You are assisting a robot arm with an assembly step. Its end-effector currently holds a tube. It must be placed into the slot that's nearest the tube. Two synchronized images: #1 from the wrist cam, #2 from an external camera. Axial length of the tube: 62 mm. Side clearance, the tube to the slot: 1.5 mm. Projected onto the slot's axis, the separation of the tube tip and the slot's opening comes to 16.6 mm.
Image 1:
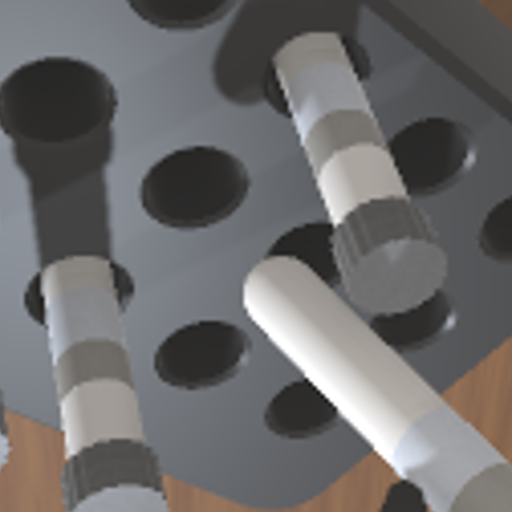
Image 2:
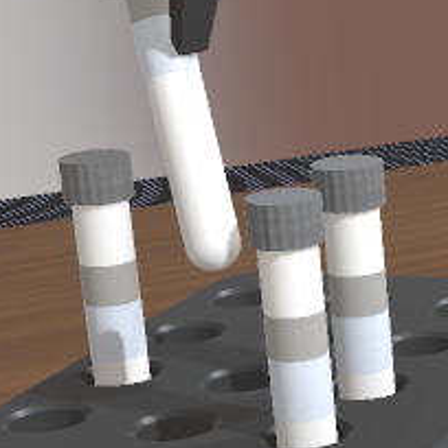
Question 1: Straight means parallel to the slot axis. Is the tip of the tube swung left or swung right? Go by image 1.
It's swung left.
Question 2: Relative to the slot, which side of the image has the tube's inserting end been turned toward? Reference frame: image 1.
Left
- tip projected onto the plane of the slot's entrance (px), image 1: (233, 181)
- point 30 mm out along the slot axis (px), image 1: (244, 367)
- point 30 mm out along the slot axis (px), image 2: (221, 190)
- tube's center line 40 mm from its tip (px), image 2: (158, 18)
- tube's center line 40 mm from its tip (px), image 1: (483, 499)
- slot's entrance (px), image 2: (242, 378)
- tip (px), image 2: (219, 269)
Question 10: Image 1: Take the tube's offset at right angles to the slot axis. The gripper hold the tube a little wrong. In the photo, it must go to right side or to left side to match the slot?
Left side
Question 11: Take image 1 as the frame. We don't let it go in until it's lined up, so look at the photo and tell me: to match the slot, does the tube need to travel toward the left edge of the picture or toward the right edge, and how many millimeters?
Toward the left edge, 5 mm
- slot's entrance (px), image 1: (195, 188)
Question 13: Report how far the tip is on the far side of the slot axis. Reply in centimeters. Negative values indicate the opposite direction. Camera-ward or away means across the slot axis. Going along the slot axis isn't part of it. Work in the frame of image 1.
0.0
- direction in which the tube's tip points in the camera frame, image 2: [0.24, 0.97, -0.02]
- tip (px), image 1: (261, 273)
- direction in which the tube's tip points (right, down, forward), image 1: [-0.65, -0.53, 0.55]
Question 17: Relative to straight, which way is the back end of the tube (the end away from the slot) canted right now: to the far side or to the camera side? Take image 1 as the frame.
Far side
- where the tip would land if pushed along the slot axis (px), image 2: (230, 371)
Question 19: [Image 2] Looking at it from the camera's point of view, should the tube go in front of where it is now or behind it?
front
